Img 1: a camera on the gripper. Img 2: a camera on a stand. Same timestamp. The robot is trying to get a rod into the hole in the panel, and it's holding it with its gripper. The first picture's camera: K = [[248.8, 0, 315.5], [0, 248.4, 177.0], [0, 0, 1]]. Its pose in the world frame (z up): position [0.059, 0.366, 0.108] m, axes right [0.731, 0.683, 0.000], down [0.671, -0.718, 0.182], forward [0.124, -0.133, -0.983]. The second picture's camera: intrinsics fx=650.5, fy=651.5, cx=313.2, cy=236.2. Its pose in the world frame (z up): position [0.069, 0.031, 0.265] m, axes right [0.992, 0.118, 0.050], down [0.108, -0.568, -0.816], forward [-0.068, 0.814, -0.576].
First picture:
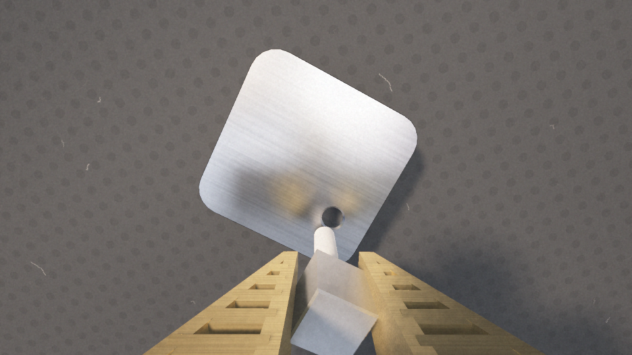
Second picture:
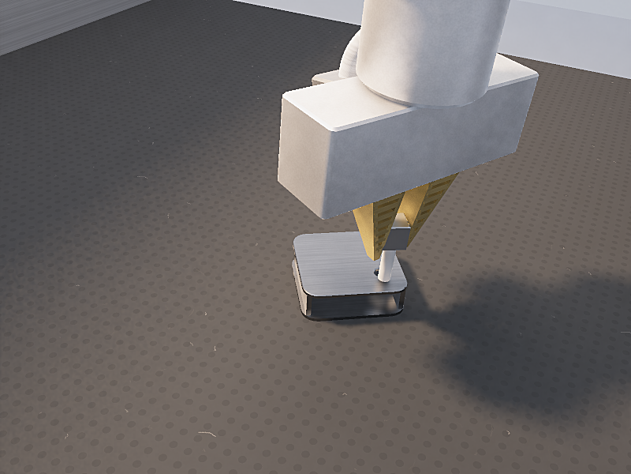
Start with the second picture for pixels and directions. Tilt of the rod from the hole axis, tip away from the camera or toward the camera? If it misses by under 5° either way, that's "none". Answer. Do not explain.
none
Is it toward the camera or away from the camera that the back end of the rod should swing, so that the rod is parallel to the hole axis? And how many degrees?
away, 1°
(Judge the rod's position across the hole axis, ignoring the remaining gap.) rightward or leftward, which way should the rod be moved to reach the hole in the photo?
leftward
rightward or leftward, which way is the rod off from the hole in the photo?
rightward
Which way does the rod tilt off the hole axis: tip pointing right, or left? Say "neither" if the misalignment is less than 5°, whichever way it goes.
neither
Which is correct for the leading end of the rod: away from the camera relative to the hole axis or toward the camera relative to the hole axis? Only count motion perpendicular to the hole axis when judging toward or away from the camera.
toward
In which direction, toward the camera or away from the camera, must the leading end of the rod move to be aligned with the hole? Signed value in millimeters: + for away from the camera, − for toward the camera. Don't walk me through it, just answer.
+6.7
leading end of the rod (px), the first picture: [324, 236]
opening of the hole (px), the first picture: [332, 218]
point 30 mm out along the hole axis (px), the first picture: [340, 258]
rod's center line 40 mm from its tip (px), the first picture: [331, 320]
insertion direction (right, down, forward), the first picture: [0.00, -0.18, 0.98]
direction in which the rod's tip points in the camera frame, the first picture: [-0.01, -0.23, 0.97]
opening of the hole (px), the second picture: [380, 272]
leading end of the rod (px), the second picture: [384, 277]
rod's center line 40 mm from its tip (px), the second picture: [394, 223]
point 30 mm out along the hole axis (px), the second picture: [386, 231]
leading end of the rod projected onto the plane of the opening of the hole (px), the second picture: [383, 279]
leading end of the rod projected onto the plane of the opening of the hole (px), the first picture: [324, 234]
